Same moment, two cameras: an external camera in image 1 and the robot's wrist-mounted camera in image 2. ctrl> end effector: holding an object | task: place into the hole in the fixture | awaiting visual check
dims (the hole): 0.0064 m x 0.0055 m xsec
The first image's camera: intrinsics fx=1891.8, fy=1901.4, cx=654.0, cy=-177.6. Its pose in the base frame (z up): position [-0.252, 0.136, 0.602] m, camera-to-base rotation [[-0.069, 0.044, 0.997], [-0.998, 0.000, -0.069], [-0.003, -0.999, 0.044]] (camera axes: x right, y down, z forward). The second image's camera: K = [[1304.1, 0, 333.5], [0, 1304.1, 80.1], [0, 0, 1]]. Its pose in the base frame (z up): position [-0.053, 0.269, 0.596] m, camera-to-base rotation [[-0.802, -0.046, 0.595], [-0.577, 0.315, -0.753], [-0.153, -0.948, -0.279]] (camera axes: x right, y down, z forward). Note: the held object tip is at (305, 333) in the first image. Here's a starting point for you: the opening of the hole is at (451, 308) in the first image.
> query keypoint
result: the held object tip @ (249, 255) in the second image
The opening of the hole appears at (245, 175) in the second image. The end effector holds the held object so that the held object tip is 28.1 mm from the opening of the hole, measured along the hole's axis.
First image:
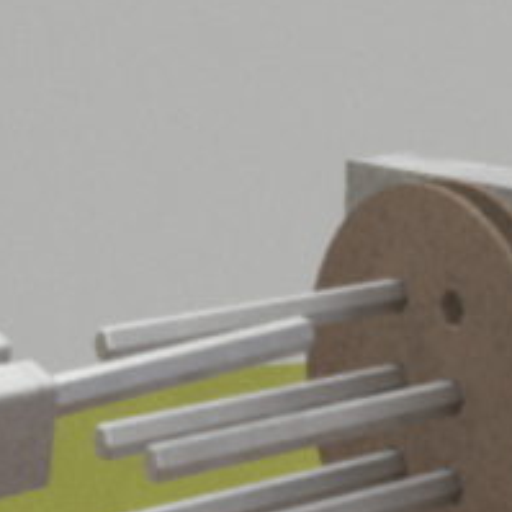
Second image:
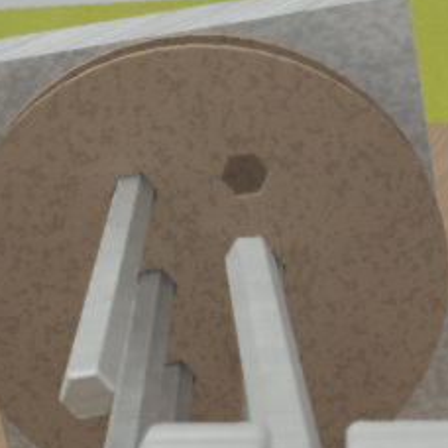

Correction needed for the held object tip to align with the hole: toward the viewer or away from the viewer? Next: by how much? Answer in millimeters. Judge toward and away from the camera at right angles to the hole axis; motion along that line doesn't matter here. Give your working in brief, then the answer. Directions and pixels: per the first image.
The first image: tip at (305, 333), hole at (451, 308)
The second image: tip at (249, 255), hole at (245, 175)
Let g be the gap along the axis, d the offset away from the first image's camera, and s the offset downward in the first image
s ≈ -0.3 mm
In the first image it looks 22.2 mm out along the axis: 0.8 g + 0.59 d = 22.2
In the second image it looks 0.5 mm across the axis (right is positive): -0.91 d + 0.42 s = 0.5
Solving: g = 28.3 mm, d = -0.7 mm
Answer: away, 0.7 mm
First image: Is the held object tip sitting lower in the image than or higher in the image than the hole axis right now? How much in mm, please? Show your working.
Tip at (305, 333), hole at (451, 308)
Gap along the axis ≈ 28.1 mm
Pushed straight in, it lands at (453, 306)
Its miss has a component of 1.7 px toward the top of the picture
Scale that way ≈ 6.34 px/mm
Offset = 1.7 / 6.34 = 0.3 mm
Answer: higher, 0.3 mm
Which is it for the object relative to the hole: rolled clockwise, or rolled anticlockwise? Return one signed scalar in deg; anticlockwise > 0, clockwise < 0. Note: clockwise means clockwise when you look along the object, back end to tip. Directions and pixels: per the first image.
-9
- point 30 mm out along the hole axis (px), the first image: (293, 337)
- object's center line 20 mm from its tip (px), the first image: (193, 361)
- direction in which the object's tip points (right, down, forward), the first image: [0.67, 0.00, 0.74]
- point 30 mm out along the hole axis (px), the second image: (245, 266)
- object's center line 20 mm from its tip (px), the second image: (266, 340)
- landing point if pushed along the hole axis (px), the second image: (248, 171)
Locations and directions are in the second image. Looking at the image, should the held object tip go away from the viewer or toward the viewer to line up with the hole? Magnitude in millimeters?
away, 0.5 mm
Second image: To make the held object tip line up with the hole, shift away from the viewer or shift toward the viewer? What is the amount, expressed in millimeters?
away, 0.5 mm
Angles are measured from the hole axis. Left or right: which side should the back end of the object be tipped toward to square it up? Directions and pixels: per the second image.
Left
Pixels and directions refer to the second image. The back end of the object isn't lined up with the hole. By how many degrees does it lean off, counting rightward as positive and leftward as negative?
+5°
